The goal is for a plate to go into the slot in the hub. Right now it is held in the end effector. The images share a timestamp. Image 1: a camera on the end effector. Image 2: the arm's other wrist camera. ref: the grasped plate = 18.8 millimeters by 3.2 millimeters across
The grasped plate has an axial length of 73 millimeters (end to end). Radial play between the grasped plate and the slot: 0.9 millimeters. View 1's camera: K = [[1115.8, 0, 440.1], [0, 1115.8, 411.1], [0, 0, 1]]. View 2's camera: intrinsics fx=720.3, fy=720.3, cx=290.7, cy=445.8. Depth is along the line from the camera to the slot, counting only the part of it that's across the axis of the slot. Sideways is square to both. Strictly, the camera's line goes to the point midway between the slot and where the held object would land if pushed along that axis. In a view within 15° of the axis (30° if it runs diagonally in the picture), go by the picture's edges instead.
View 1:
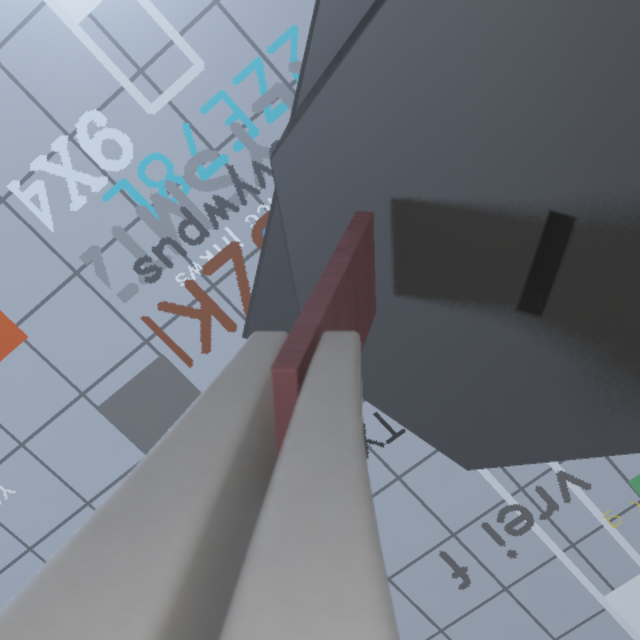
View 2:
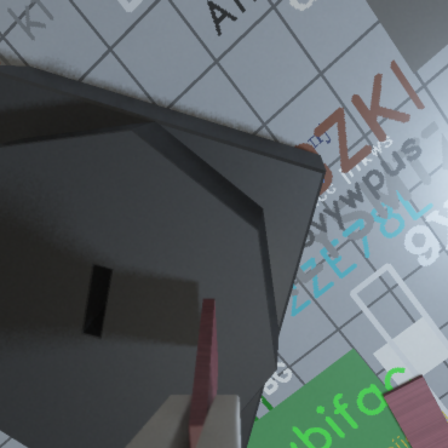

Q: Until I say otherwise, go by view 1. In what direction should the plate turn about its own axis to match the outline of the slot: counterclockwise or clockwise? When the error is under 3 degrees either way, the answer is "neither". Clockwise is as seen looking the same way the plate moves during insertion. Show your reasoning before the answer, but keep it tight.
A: Across its leading end, its midline runs from [357, 262] to [375, 262]
Matched to the slot, that would run from [357, 260] to [374, 265]
So it's rolled about 16° counterclockwise
Answer: Clockwise
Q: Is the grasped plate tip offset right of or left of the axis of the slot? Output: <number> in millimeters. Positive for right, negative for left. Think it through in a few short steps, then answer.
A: Leading end at [366, 262], slot at [546, 265]
Gap along the axis ≈ 11.7 mm
Pushed straight in, it lands at [369, 241]
Its miss has a component of 175.1 px left
Scale that way ≈ 5.27 px/mm
Offset = 175.1 / 5.27 = 33.2 mm
Answer: -33.2
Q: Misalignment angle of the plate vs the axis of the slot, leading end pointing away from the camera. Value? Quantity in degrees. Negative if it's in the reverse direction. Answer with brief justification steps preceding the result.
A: Leading end at [366, 262]
30 mm back along its center line: [341, 320]
If it were straight, that would be at [354, 328]
The difference has a component of 8.4 px toward the camera
At about 5.97 px/mm, that's 8.4 / 5.97 = 1.4 mm
Its tail end leans asin(1.4 / 30) = 3° that way, so its leading end points away from the camera
Answer: +3
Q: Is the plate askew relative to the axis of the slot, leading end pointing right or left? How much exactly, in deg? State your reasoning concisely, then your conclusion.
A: Leading end at [366, 262]
30 mm back along its center line: [341, 320]
If it were straight, that would be at [354, 328]
The difference has a component of 13.1 px left
At about 6.42 px/mm, that's 13.1 / 6.42 = 2.0 mm
Its tail end leans asin(2.0 / 30) = 4° that way, so its leading end points right
Answer: Right, 4 degrees
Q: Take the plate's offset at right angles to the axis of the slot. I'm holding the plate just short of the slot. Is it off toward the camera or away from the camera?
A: It's off toward the camera.
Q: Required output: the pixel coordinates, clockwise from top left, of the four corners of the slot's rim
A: [550, 211], [576, 218], [541, 317], [517, 310]
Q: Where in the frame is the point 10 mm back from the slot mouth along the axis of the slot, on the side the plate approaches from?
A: [550, 284]
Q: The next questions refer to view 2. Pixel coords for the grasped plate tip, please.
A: [210, 331]
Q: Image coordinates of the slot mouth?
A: [96, 302]
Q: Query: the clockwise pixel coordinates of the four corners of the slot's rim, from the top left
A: [93, 265], [111, 269], [99, 337], [82, 333]
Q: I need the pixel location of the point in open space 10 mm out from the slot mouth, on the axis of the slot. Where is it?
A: [88, 312]
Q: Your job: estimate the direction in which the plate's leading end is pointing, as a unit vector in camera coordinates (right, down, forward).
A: [-0.07, -0.50, 0.87]
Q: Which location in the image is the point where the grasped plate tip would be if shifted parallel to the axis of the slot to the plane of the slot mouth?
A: [214, 318]
